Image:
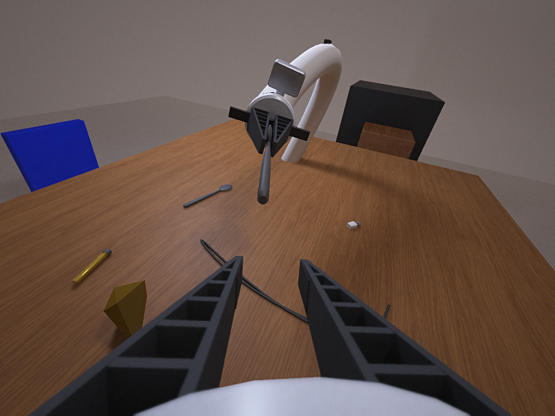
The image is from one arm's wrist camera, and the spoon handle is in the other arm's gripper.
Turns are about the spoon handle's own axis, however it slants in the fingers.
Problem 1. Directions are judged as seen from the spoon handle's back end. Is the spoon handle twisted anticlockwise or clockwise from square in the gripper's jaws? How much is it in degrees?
10 degrees clockwise

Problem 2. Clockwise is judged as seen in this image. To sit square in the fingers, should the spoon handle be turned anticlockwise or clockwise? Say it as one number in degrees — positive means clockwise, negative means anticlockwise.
10

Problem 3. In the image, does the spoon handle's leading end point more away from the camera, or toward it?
Toward

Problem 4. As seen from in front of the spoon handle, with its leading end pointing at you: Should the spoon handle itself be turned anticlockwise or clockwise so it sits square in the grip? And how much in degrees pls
10 degrees clockwise

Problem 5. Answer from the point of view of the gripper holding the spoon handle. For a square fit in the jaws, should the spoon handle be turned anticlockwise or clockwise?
Anticlockwise
